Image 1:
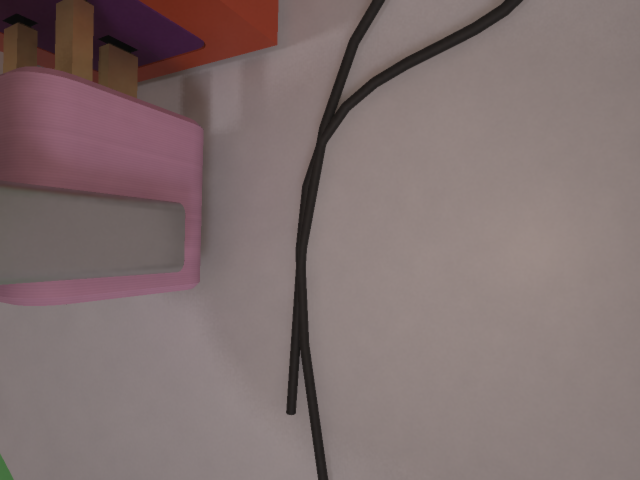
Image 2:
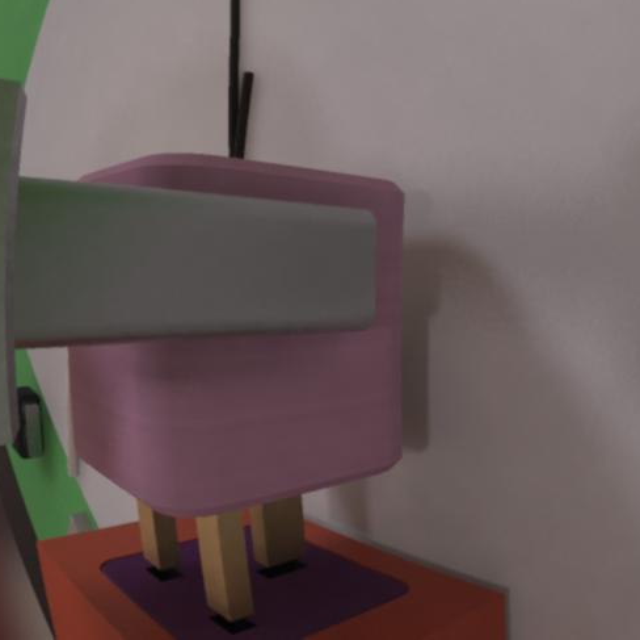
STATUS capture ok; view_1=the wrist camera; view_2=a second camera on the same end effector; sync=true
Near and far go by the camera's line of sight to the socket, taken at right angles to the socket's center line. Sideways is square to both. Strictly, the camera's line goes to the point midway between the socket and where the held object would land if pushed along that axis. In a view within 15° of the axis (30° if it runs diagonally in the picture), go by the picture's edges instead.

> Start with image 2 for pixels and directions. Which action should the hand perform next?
It's lined up and straight, so guide it straight in.
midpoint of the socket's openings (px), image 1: (89, 30)
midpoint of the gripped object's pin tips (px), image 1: (89, 36)
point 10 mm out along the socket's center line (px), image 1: (88, 72)
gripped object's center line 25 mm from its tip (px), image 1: (87, 141)
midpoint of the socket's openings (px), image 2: (245, 580)
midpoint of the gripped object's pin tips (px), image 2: (244, 571)
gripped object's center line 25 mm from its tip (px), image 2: (230, 418)
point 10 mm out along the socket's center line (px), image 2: (238, 521)
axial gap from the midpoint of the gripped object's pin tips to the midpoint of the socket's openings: 1.5 mm
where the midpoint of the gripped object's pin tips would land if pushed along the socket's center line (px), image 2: (245, 579)
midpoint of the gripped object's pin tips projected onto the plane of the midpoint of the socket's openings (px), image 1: (89, 30)
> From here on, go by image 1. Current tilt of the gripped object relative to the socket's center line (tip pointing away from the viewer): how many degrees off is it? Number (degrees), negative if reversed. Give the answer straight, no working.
0
